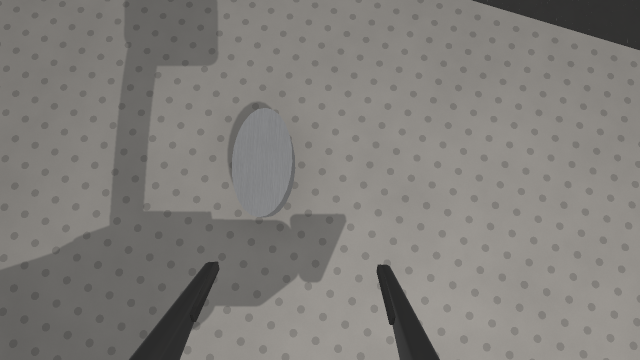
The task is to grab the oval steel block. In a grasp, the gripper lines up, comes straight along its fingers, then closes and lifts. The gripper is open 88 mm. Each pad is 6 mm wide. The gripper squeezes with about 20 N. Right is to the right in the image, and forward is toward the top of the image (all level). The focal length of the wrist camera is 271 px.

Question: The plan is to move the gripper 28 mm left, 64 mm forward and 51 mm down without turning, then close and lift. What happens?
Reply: It's held firmly, and lifts cleanly.
